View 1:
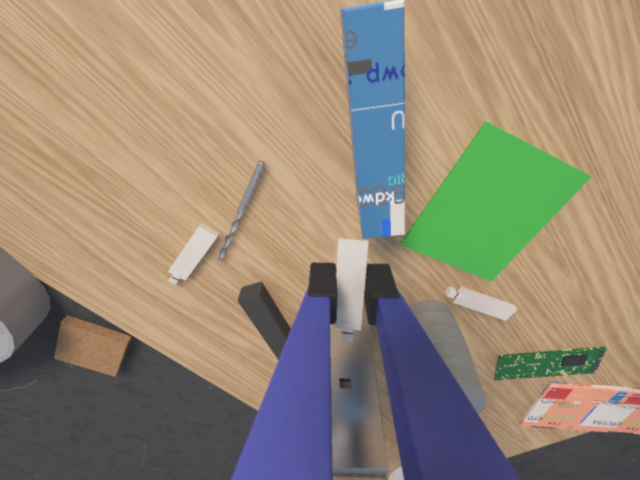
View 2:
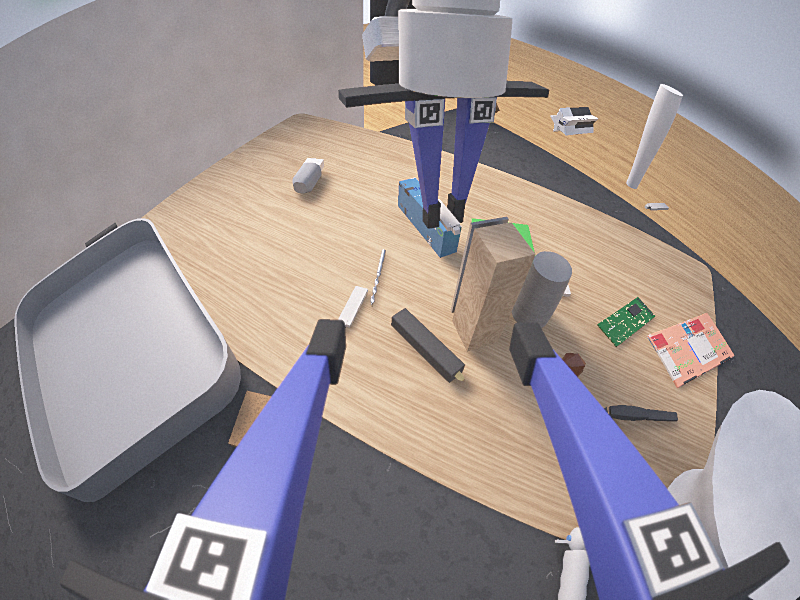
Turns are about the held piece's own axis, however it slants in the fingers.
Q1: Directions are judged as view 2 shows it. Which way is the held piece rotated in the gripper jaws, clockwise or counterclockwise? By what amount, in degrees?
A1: counterclockwise, 8°
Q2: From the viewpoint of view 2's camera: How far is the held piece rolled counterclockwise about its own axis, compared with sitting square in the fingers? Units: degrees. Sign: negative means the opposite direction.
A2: 8
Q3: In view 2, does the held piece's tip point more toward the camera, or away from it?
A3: toward
